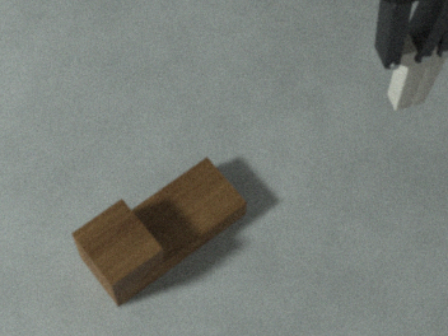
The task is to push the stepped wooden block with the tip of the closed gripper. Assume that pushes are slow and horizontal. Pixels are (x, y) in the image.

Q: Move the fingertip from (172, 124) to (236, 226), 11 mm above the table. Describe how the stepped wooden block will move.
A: It slides, and turns clockwise by about 40° (seen from above).

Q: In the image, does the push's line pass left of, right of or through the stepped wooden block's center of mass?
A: Right of it

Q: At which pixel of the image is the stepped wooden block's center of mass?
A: (150, 235)

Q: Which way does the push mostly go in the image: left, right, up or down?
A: down
